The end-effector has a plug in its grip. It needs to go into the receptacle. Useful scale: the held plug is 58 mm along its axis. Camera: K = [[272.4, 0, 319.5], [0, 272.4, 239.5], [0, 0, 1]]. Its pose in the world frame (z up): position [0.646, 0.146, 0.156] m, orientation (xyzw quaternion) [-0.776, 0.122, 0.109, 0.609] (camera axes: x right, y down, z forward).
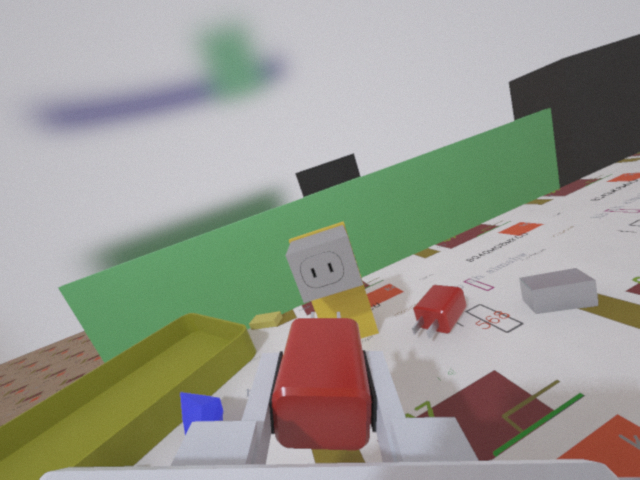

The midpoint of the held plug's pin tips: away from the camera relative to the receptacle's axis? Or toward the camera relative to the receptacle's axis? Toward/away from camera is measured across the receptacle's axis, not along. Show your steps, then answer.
Tip at (325, 317), receptacle at (322, 270)
Gap along the axis ≈ 62.1 mm
Pushed straight in, it lands at (323, 272)
Its miss has a component of 2.0 px away from the camera
Scale that way ≈ 1.31 px/mm
Offset = 2.0 / 1.31 = 1.5 mm
=> away

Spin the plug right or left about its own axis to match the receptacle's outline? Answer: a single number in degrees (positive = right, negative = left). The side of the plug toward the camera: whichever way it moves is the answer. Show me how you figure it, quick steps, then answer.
Across its tip, its midline runs from (311, 317) to (340, 317)
Matched to the receptacle, that would run from (312, 321) to (339, 313)
So it's rolled about 18° right
=> -18

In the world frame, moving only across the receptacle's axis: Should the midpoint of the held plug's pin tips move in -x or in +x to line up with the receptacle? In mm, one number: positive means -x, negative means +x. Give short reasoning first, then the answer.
Move right ≈ -1.1 mm, along [0.96, -0.06, -0.28]
Move away from the camera ≈ -1.5 mm, along [-0.28, 0.02, -0.96]
x: -1.1 × 0.96 + -1.5 × -0.28 = -0.6 mm
=> 0.6

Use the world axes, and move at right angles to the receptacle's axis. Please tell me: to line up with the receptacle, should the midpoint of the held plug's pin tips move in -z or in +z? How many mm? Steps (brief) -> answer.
Move right ≈ -1.1 mm, along [0.96, -0.06, -0.28]
Move away from the camera ≈ -1.5 mm, along [-0.28, 0.02, -0.96]
z: -1.1 × -0.28 + -1.5 × -0.96 = 1.7 mm
=> +z, 1.7 mm

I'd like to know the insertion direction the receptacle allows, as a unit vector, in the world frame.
[0.06, 1.00, 0.00]

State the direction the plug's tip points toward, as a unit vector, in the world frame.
[0.10, 0.99, 0.00]

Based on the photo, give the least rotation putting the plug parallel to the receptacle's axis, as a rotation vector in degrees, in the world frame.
[0, 0, 3]
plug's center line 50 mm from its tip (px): (322, 400)
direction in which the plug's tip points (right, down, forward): [0.04, -0.26, 0.96]
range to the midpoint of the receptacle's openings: 19.7 cm
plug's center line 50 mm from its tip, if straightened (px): (329, 399)
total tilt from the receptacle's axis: 3°
